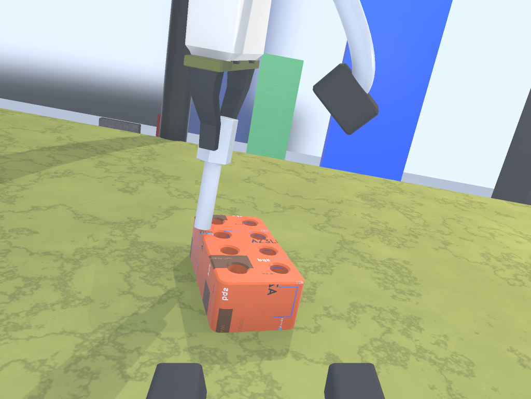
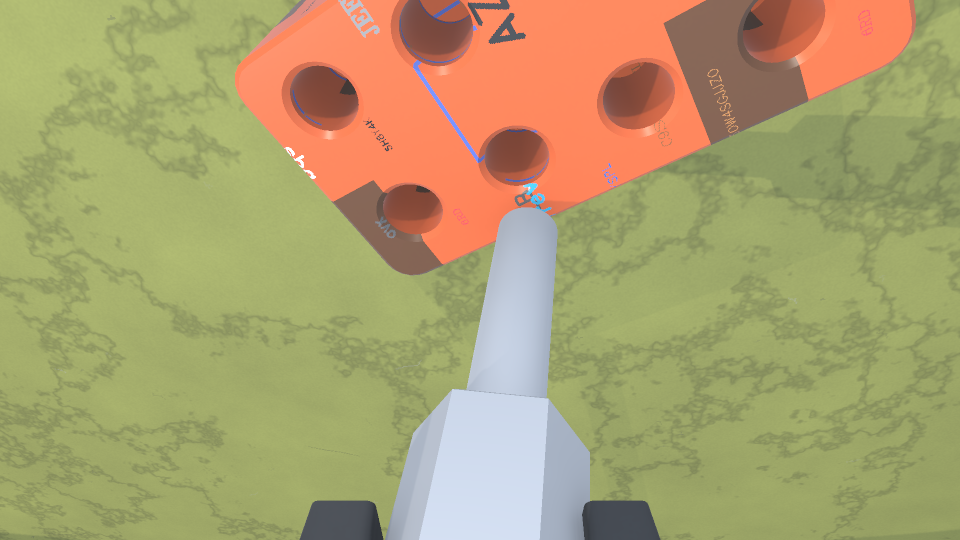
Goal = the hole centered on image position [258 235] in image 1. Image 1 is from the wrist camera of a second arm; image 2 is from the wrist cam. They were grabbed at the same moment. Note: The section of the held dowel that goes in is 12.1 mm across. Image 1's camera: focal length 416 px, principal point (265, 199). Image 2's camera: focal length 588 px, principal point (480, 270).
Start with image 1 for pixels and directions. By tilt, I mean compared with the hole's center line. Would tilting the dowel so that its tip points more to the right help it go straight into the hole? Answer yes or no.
yes

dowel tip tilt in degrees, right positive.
-2

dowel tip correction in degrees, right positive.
2

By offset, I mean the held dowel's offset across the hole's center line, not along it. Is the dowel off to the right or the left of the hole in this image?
The left

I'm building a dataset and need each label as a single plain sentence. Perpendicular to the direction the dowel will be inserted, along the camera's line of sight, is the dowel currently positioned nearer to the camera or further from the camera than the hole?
It is positioned nearer to the camera.

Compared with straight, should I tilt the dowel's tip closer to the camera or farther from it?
Farther from the camera.

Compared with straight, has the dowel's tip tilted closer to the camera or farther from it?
Closer to the camera.
